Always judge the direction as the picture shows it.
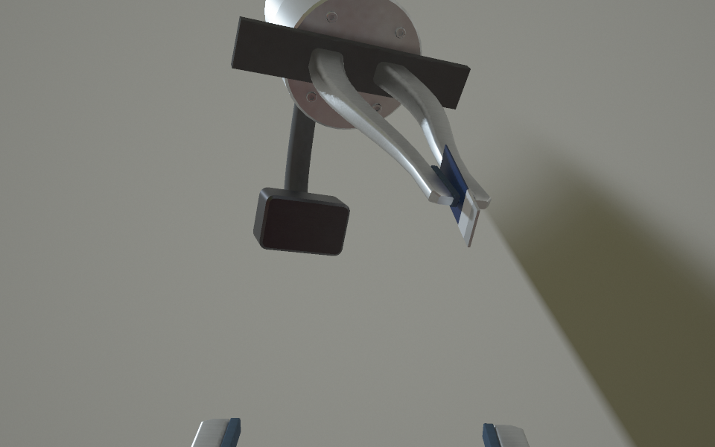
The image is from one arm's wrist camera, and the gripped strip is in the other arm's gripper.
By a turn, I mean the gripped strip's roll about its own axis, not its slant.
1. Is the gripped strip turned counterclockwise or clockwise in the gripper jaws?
counterclockwise
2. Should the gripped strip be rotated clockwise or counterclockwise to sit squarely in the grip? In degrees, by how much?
13° clockwise
